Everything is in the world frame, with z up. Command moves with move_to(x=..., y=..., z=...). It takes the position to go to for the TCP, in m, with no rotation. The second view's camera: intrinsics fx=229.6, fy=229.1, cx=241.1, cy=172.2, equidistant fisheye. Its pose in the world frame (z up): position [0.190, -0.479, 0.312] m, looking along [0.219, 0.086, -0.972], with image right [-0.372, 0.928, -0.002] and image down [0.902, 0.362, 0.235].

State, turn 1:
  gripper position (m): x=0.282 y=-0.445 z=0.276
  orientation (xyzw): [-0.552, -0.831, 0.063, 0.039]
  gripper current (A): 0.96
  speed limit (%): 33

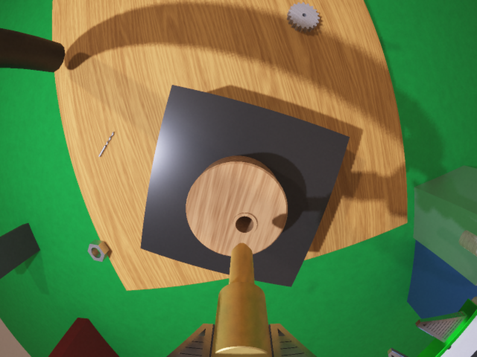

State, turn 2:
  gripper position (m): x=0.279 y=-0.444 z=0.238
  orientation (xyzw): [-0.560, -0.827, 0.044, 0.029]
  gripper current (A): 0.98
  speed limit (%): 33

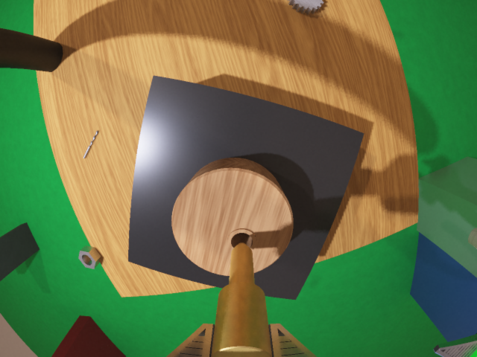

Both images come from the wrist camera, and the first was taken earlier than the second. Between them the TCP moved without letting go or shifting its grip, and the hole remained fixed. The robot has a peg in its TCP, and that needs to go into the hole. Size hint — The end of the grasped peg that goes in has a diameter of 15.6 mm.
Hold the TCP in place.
move_to(x=0.279, y=-0.444, z=0.238)

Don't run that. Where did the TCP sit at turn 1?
x=0.282 y=-0.445 z=0.276

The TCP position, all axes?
x=0.279 y=-0.444 z=0.238

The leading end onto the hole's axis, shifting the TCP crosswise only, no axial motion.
move_to(x=0.279, y=-0.444, z=0.238)
